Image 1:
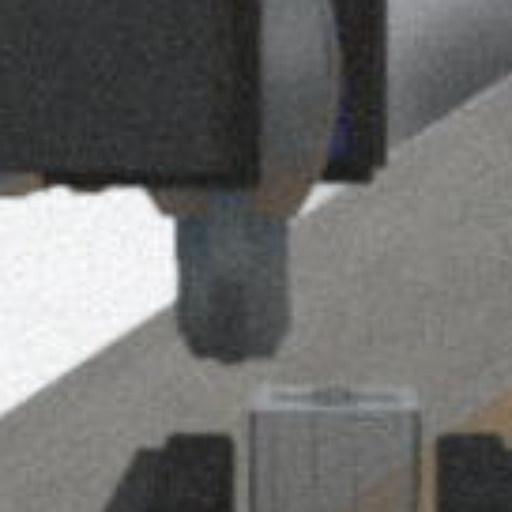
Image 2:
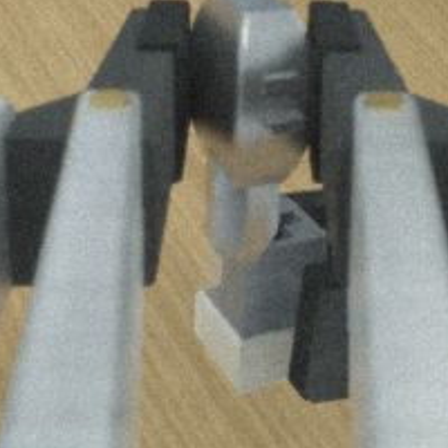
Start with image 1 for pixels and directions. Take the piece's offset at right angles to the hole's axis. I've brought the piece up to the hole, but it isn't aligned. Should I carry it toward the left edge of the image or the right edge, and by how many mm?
The right edge, 9.2 mm

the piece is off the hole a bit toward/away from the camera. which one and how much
away, 9.5 mm

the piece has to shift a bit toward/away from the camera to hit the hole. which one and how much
toward, 9.5 mm
